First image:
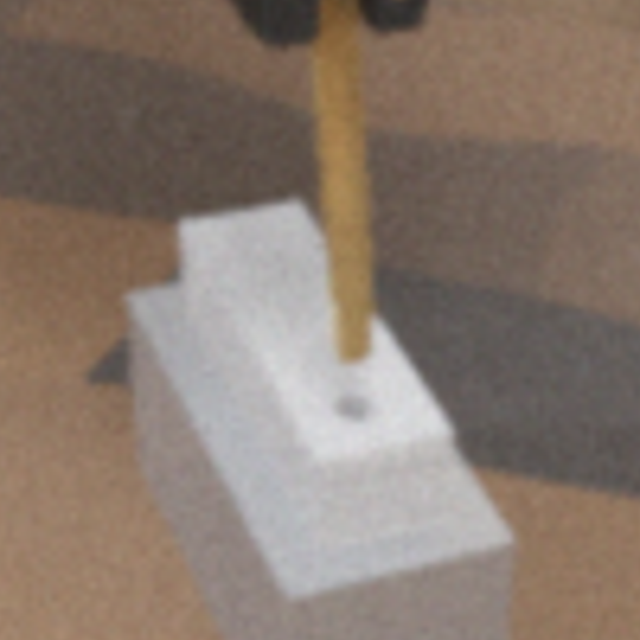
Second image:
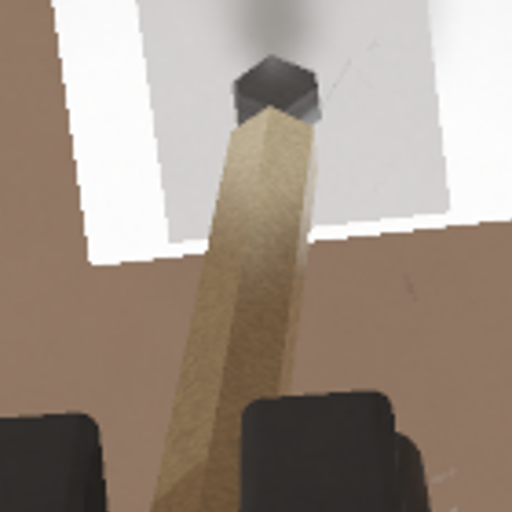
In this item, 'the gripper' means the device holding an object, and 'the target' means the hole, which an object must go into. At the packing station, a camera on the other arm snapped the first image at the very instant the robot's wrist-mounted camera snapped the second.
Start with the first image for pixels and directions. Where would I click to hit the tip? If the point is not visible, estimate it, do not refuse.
(353,353)

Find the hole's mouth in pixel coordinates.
(354,408)

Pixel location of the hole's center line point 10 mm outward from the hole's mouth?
(354,350)

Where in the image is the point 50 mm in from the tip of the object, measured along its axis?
(334,28)

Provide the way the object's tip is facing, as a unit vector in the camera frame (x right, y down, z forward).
[-0.03, 0.71, 0.71]

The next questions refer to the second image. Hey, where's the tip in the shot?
(274,149)

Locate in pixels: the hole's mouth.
(276,100)

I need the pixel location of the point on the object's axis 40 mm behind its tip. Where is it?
(224,449)

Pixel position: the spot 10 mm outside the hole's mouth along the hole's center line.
(277,151)

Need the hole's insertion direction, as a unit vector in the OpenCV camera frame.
[0.02, -0.19, 0.98]

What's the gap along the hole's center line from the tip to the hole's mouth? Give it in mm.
9 mm

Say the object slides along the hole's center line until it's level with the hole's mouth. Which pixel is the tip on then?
(274,101)

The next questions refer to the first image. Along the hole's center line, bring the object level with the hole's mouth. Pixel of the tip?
(353,408)

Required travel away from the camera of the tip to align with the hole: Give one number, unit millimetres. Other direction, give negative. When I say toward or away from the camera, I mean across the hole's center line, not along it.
0

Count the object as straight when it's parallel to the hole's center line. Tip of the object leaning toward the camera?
No

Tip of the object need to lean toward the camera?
Yes

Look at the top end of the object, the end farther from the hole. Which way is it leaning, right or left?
Left

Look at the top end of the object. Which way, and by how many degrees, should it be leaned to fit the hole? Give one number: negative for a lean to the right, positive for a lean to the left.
-3°

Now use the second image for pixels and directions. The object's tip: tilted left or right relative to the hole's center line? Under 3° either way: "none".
Right

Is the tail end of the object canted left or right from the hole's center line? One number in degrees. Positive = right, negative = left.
-4
